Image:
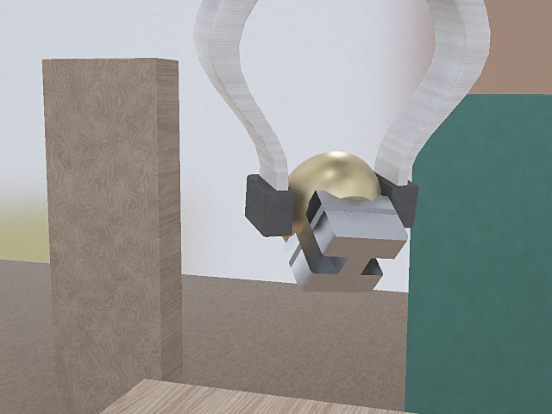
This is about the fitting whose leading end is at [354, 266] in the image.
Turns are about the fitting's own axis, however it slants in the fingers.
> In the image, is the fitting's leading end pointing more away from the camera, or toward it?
Toward
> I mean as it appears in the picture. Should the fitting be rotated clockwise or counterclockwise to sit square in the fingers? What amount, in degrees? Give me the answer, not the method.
Counterclockwise, 9.1°
